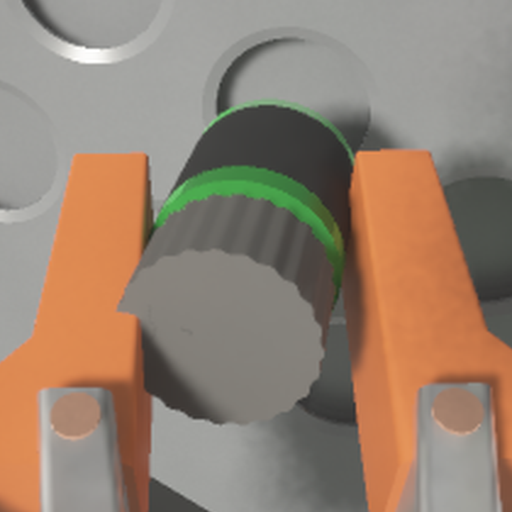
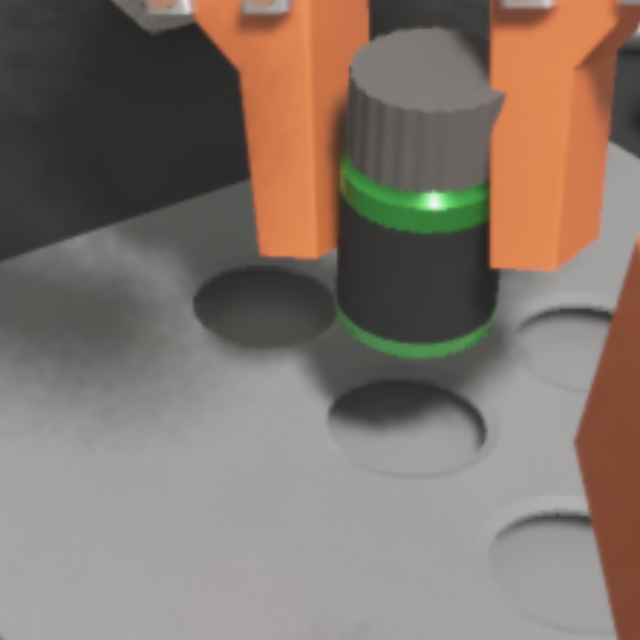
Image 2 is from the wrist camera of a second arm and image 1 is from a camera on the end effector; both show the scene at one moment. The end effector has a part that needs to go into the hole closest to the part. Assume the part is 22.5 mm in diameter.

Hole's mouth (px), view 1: (291, 114)
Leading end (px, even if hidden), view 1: (275, 171)
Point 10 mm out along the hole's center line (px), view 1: (280, 144)
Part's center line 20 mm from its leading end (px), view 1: (251, 242)
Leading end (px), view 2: (414, 318)
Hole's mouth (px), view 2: (406, 419)
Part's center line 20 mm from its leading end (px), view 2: (423, 201)
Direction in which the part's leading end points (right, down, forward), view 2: [0.05, 0.76, 0.65]
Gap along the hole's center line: 18 mm
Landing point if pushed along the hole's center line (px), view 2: (403, 418)
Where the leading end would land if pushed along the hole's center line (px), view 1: (294, 115)
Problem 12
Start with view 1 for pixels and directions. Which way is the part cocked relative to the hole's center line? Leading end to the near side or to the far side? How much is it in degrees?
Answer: 4° to the far side
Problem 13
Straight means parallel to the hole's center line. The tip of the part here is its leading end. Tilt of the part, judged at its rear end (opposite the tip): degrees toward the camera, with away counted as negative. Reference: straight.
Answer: 4°
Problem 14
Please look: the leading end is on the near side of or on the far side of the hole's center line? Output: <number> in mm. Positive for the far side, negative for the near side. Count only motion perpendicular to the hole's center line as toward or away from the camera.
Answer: 0
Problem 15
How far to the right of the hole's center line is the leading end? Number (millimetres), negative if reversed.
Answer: 1
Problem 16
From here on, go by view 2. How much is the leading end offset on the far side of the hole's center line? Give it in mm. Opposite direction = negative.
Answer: 0
